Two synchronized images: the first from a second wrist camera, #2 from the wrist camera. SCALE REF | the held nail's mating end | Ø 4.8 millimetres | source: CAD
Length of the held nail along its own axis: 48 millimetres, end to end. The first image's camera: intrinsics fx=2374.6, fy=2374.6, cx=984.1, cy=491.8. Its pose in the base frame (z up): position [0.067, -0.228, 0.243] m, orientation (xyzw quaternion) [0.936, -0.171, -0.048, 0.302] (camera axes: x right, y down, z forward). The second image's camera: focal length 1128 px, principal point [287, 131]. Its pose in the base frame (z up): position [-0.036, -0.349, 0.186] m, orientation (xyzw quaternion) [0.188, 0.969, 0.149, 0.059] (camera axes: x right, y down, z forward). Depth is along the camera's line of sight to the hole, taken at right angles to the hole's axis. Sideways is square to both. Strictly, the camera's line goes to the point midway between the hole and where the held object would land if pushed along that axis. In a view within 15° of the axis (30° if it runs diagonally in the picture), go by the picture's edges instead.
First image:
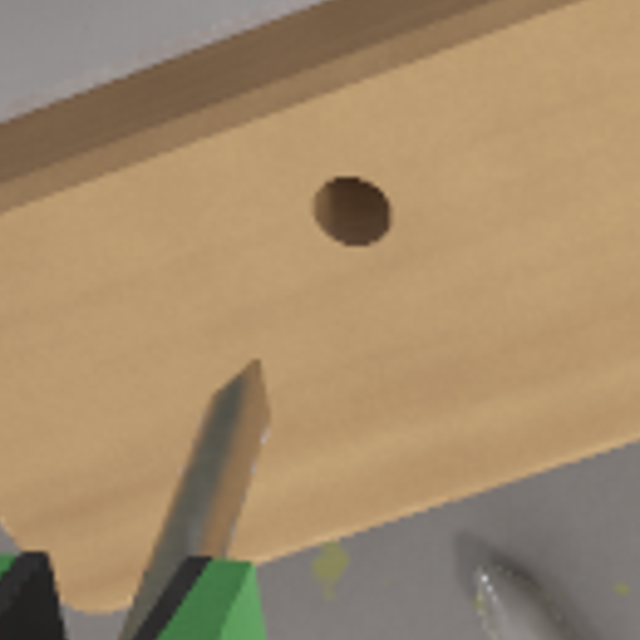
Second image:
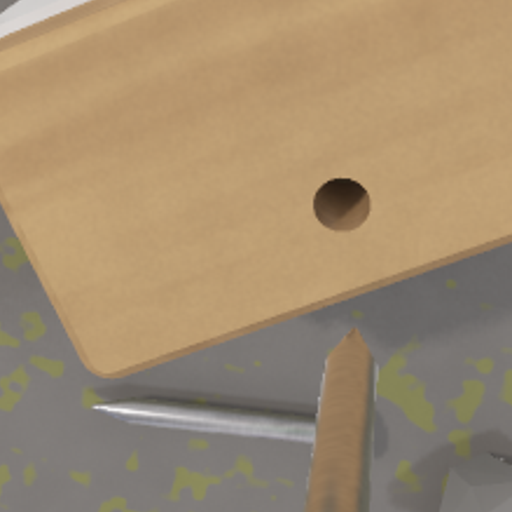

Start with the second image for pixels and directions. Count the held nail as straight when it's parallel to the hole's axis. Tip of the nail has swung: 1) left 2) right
2

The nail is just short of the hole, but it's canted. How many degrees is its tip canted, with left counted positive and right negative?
-3°

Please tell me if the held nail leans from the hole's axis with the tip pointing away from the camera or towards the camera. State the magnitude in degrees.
0°

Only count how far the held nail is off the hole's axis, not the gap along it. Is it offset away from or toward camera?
Away

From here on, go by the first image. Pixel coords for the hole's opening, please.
[352, 212]

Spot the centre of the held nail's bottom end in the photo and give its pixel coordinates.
[256, 363]

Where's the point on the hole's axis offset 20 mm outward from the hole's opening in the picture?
[301, 334]

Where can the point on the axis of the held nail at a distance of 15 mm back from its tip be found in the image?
[217, 475]

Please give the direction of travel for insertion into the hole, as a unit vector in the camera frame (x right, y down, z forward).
[-0.01, -0.58, 0.81]

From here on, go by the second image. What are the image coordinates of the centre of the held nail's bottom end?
[354, 330]

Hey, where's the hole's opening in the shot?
[341, 205]

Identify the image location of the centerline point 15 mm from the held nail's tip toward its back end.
[345, 418]

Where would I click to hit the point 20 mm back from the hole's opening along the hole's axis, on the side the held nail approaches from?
[339, 278]

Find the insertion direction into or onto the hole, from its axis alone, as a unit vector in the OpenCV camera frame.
[0.06, -0.31, 0.95]

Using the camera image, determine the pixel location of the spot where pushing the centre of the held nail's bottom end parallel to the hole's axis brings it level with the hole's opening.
[355, 220]

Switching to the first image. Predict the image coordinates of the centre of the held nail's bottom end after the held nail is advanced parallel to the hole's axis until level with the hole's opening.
[331, 191]
